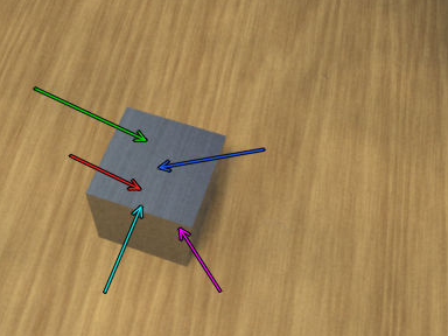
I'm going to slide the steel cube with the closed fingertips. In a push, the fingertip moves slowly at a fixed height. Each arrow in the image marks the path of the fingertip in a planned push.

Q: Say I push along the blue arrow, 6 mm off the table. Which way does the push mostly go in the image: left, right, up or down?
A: left

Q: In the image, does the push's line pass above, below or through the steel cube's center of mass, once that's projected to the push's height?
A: Above it

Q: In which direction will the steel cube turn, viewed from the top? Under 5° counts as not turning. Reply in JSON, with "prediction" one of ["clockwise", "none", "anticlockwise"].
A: {"prediction": "anticlockwise"}
